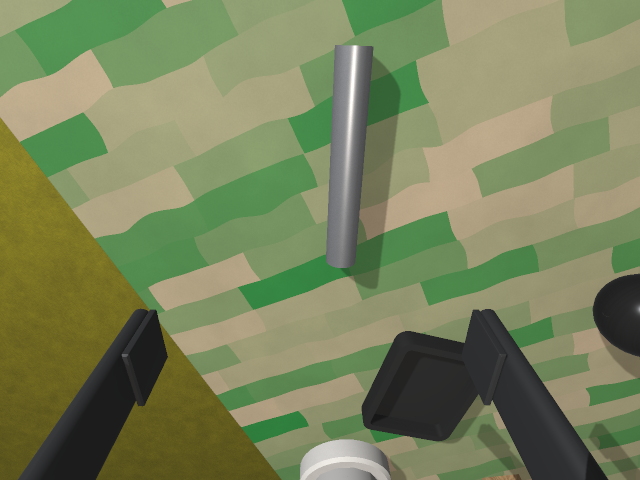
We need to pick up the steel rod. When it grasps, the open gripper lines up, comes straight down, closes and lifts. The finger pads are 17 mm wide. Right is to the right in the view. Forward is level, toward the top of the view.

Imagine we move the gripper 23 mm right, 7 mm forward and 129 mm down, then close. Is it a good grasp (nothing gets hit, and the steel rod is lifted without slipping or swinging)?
No
